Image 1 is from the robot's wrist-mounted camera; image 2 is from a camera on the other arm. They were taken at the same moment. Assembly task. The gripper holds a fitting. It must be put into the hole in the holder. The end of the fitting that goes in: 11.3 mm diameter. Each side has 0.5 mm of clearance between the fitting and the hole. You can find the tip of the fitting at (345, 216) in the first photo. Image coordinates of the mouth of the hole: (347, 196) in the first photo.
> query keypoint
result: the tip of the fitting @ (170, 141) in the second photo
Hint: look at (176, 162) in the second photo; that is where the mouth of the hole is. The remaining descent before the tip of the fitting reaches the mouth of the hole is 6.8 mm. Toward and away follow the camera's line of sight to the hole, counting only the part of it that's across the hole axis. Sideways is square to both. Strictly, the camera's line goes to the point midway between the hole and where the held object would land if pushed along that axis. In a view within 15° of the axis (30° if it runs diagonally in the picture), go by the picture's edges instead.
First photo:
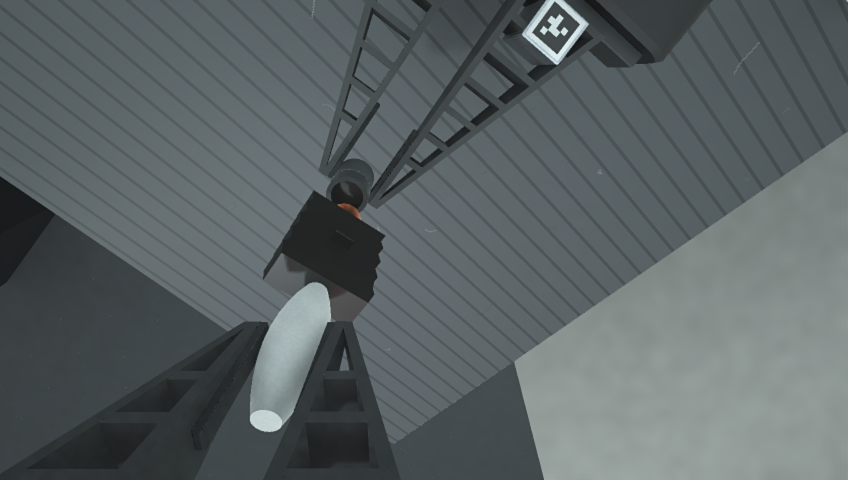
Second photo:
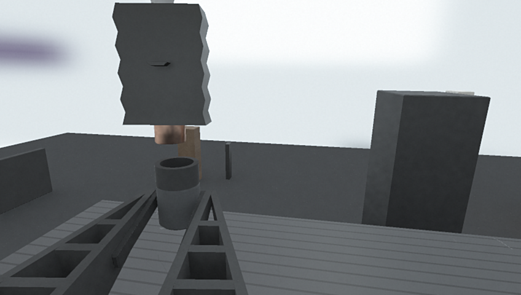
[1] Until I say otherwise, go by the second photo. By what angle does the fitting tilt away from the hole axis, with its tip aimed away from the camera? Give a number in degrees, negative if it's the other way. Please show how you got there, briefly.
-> If it were straight, the fitting would be seen about 77° from end-on
It's seen about 80° from end-on
Its tail end leans 80 - 77 = 3° further from the camera, so its tip points nearer to the camera
Final answer: -3
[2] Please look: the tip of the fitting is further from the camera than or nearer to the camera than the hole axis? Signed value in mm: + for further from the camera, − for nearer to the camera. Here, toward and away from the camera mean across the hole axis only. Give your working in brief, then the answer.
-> The second photo: tip at (170, 141), hole at (176, 162)
The first photo: tip at (345, 216), hole at (347, 196)
Let g be the gap along the axis, d the offset away from the second photo's camera, and s the offset to the right in the second photo
s ≈ -1.7 mm
In the second photo it looks 8.0 mm out along the axis: 0.96 g + 0.3 d = 8.0
In the first photo it looks 7.1 mm out along the axis: 0.39 g + 0.91 d + 0.11 s = 7.1
Solving: g = 6.7 mm, d = 5.1 mm
Final answer: 5.1
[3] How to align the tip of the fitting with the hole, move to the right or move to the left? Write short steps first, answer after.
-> Tip at (170, 141), hole at (176, 162)
Gap along the axis ≈ 6.8 mm
Pushed straight in, it lands at (171, 158)
Its miss has a component of 4.8 px to the left
Scale that way ≈ 2.76 px/mm
Offset = 4.8 / 2.76 = 1.7 mm
Final answer: Right
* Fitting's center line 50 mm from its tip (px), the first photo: (313, 297)
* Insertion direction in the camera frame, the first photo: [0.00, -0.45, 0.89]
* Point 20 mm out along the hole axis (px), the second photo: (173, 108)
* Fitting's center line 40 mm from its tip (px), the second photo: (163, 29)
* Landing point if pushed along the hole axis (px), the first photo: (348, 209)
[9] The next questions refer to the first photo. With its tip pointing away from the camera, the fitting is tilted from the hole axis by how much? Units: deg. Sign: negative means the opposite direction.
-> -3
